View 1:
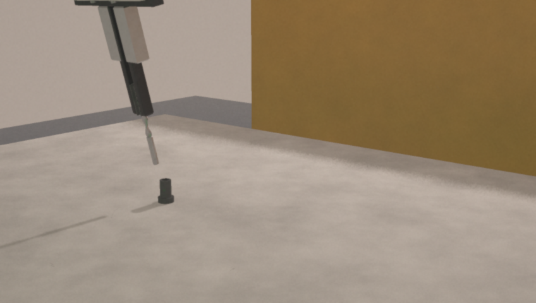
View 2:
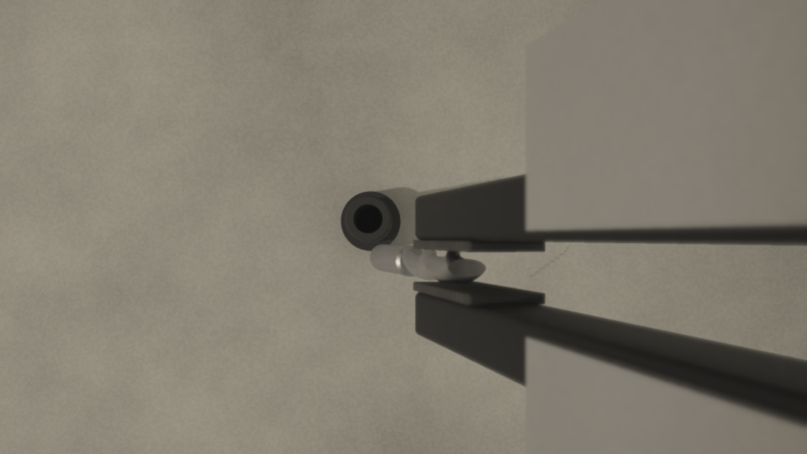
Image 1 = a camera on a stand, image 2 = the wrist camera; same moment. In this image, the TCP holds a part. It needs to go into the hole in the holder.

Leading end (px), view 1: [156, 163]
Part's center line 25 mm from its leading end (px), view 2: [409, 260]
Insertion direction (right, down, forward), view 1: [0.00, 0.97, 0.23]
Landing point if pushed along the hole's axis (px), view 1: [156, 178]
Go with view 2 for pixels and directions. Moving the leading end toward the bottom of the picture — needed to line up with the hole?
No
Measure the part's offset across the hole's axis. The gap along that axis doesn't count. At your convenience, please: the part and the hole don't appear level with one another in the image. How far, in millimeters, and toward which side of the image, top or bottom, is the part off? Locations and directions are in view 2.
Toward the bottom, 8.5 mm
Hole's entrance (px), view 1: [165, 179]
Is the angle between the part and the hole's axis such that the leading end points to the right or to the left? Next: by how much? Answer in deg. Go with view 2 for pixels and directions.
Left, 13°
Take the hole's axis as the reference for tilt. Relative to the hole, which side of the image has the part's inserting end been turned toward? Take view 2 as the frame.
Left
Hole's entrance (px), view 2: [367, 218]
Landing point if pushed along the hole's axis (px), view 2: [383, 256]
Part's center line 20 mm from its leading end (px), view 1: [151, 143]
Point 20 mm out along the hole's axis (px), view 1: [164, 157]
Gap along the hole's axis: 13.4 mm
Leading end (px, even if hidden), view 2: [382, 257]
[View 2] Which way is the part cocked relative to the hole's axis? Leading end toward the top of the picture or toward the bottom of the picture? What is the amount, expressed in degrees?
Up, 1°
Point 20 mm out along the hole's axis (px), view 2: [363, 215]
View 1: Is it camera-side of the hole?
No.
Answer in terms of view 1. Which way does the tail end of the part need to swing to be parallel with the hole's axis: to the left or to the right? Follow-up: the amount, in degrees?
Right, 11°
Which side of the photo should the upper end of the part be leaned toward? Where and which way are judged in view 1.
The right.
